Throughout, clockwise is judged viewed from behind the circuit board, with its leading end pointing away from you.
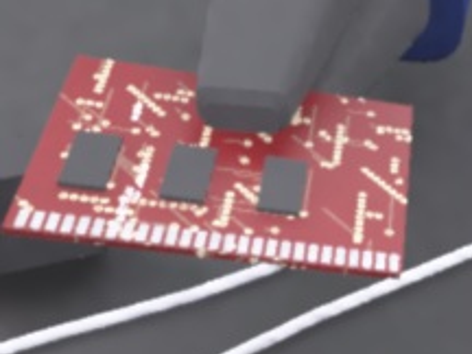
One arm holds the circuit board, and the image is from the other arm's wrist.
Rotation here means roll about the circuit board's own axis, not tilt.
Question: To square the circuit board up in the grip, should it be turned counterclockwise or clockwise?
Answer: Clockwise

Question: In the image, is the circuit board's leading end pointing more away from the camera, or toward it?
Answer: Toward
